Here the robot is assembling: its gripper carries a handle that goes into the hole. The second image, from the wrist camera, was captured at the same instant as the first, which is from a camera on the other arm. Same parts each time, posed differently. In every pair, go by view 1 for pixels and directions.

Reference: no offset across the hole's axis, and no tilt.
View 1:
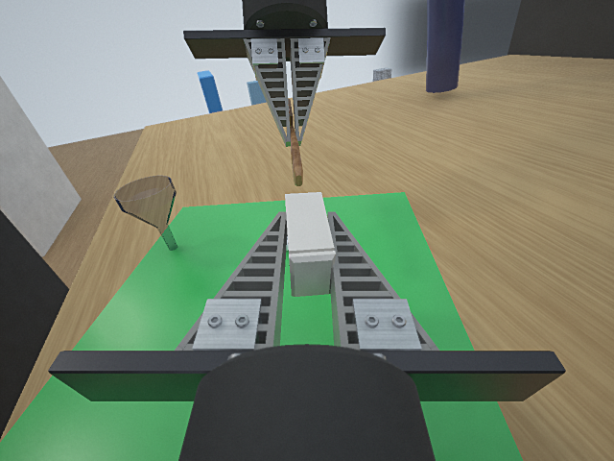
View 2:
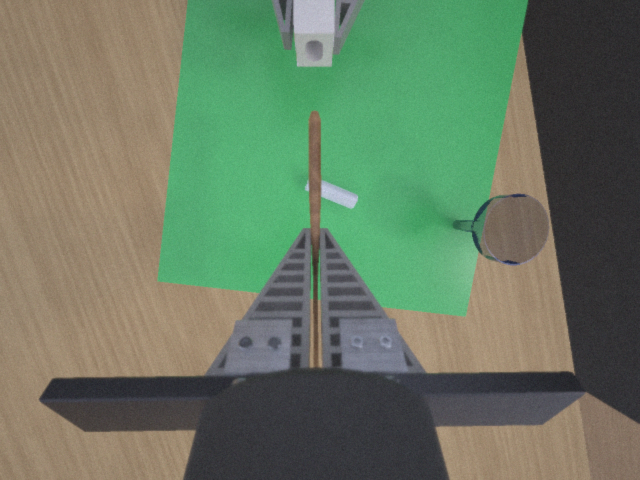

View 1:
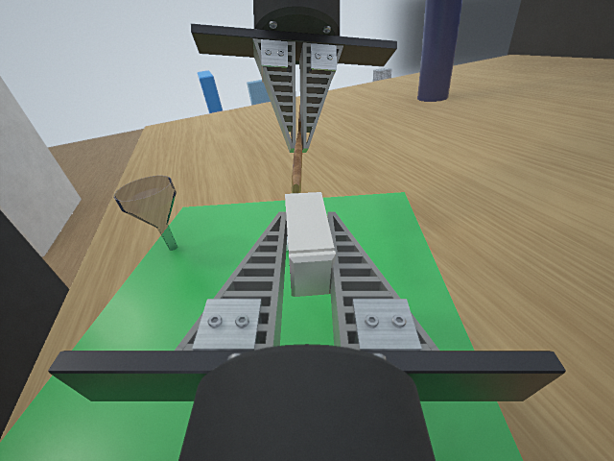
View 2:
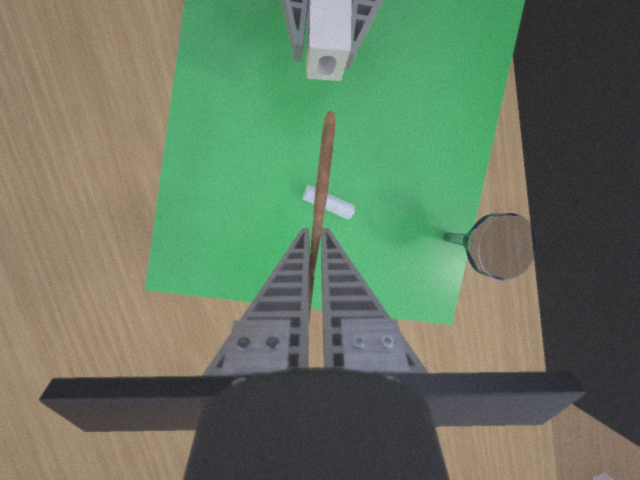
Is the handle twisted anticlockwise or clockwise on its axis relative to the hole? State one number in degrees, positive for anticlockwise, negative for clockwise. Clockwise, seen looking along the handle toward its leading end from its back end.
3

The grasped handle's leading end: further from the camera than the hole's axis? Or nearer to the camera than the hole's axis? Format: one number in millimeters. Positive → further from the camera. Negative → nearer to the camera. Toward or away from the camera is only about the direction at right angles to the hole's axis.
0.7

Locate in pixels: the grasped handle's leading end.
[296, 189]

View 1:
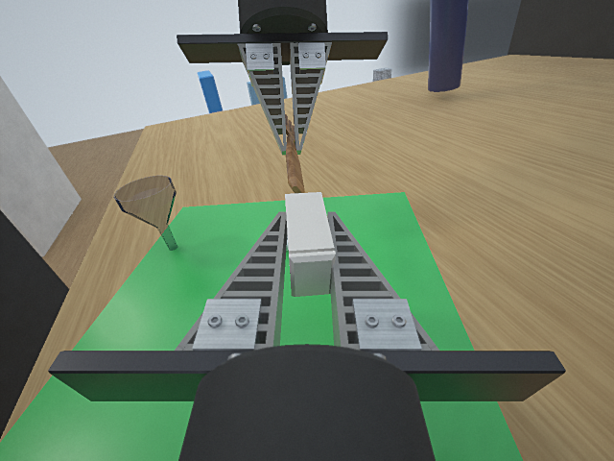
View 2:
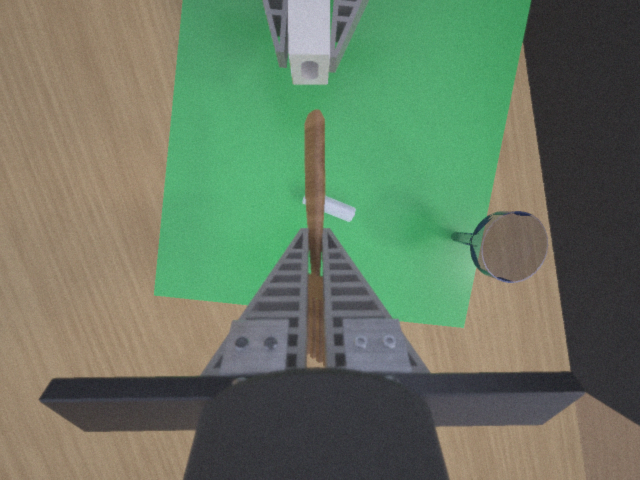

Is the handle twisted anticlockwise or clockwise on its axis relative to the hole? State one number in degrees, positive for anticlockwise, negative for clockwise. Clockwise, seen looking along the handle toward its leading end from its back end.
-32

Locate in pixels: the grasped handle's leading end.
[297, 191]
